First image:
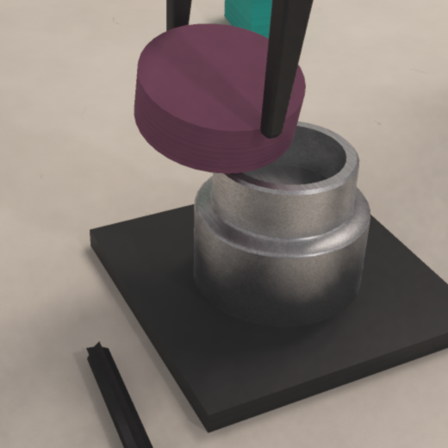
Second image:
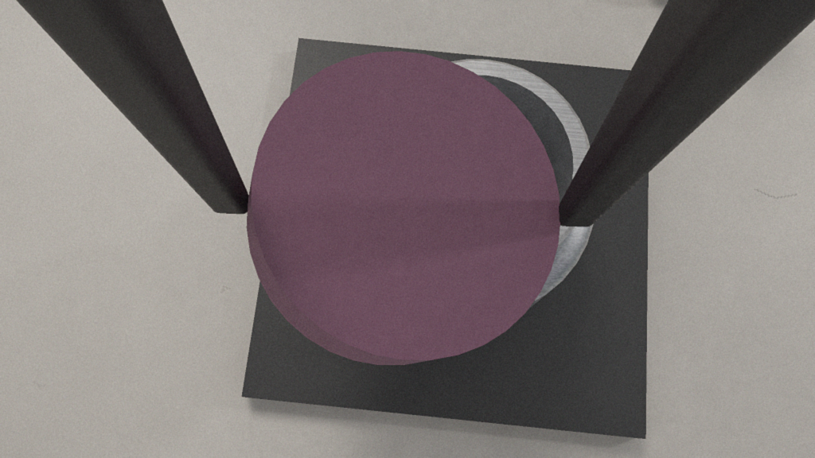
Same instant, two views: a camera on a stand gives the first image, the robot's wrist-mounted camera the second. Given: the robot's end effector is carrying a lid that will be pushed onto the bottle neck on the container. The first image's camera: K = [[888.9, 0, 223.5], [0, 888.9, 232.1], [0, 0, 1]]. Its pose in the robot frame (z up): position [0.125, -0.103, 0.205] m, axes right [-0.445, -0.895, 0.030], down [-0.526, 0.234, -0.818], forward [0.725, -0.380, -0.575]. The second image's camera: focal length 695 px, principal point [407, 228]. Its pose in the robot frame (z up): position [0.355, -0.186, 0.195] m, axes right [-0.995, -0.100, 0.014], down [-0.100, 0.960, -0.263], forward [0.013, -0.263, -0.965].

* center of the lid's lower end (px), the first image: [215, 116]
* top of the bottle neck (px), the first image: [286, 153]
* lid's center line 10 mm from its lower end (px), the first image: [219, 93]
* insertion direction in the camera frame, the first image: [-0.03, 0.82, 0.57]
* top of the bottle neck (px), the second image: [479, 160]
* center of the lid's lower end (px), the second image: [389, 223]
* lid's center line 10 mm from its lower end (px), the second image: [402, 210]
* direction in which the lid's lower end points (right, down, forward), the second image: [-0.26, 0.23, 0.94]
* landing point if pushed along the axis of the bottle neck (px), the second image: [390, 235]
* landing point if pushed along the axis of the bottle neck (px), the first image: [214, 140]

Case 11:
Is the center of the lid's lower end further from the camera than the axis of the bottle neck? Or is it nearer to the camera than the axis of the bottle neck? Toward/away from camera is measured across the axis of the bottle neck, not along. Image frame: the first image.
further

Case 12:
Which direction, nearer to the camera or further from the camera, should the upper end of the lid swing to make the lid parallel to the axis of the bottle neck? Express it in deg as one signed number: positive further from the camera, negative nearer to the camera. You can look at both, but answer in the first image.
12

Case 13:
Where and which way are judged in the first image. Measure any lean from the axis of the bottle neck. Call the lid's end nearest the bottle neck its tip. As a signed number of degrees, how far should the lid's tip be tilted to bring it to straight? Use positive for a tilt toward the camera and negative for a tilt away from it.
+12°

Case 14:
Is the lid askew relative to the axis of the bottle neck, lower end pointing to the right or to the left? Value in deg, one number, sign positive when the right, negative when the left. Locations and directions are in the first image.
-7
